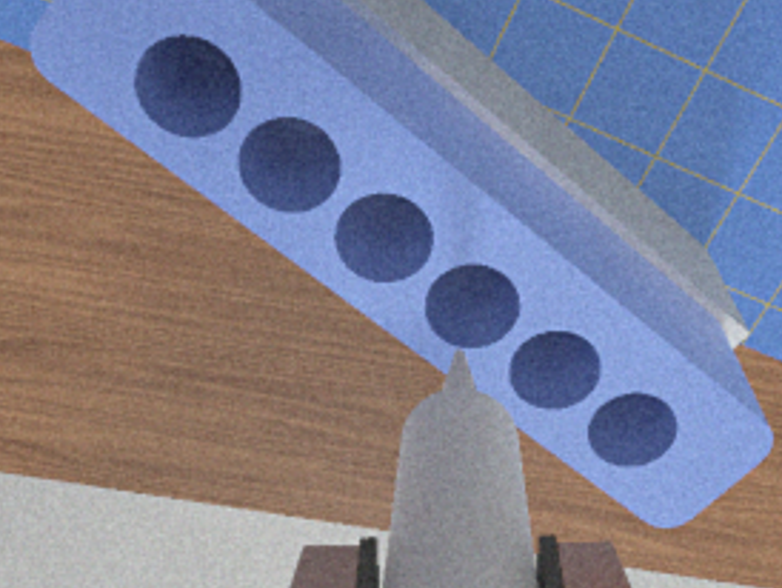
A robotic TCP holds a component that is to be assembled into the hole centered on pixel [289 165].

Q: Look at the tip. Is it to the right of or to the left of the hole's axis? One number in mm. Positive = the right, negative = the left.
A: 32.6
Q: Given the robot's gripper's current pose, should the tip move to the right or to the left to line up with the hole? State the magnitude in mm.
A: left, 32.6 mm
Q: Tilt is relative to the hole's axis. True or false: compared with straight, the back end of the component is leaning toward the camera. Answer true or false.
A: true
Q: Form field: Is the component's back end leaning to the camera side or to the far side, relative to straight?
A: The back end leans 12° to the camera side.
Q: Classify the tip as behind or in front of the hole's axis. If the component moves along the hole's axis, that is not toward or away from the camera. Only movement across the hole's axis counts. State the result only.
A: behind
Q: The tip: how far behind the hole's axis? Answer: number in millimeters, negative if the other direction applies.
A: 31.7
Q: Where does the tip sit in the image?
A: [459, 354]
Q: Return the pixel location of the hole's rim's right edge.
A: [341, 170]
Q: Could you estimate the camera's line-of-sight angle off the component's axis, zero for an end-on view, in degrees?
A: 18°
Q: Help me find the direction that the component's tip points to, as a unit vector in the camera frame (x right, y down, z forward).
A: [0.01, -0.26, 0.97]
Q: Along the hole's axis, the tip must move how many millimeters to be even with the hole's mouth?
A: 4.4 mm
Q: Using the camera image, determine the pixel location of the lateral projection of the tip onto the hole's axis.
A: [286, 175]
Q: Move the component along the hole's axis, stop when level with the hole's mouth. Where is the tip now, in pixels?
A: [458, 341]
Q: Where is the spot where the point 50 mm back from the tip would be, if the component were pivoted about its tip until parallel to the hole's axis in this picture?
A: [468, 535]
